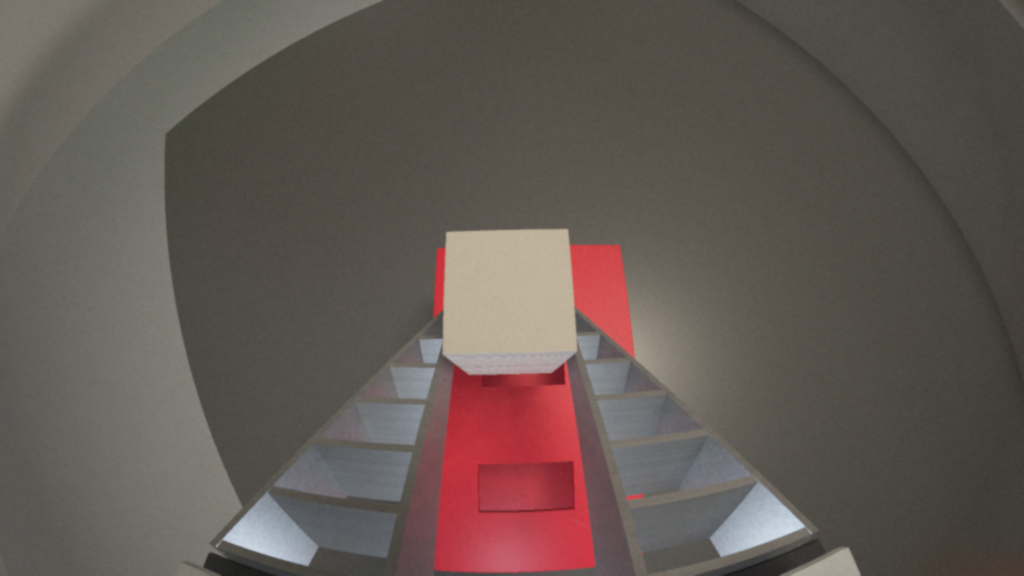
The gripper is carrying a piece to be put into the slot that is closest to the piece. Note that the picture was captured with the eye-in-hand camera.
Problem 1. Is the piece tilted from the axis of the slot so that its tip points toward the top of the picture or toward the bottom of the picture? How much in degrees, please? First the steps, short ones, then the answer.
Tip at [509, 333]
50 mm back along its center line: [508, 294]
If it were straight, that would be at [508, 281]
The difference has a component of 12.2 px toward the bottom of the picture
At about 3.83 px/mm, that's 12.2 / 3.83 = 3.2 mm
Its tail end leans asin(3.2 / 50) = 4° that way, so its tip points toward the top of the picture
Answer: up, 4°

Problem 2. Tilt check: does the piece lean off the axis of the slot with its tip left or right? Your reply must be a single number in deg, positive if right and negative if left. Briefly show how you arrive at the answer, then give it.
Tip at [509, 333]
50 mm back along its center line: [508, 294]
If it were straight, that would be at [508, 281]
The difference has a component of 0.6 px right
At about 4.12 px/mm, that's 0.6 / 4.12 = 0.1 mm
Its tail end leans asin(0.1 / 50) = 0° that way
Answer: 0

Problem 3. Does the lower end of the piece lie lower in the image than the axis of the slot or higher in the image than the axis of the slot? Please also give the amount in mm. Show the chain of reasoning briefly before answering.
Tip at [509, 333], slot at [522, 345]
Gap along the axis ≈ 13.0 mm
Pushed straight in, it lands at [509, 341]
Its miss has a component of 3.9 px toward the top of the picture
Scale that way ≈ 2.41 px/mm
Offset = 3.9 / 2.41 = 1.6 mm
Answer: higher, 1.6 mm

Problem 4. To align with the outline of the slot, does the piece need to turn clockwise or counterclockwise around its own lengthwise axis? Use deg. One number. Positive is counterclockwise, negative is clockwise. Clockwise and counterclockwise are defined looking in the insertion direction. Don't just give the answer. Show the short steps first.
Across its tip, its midline runs from [469, 334] to [549, 332]
Matched to the slot, that would run from [469, 334] to [549, 332]
So it's rolled about 0°
Answer: 0
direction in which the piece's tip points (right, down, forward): [0.01, 0.29, 0.96]
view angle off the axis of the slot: 13°
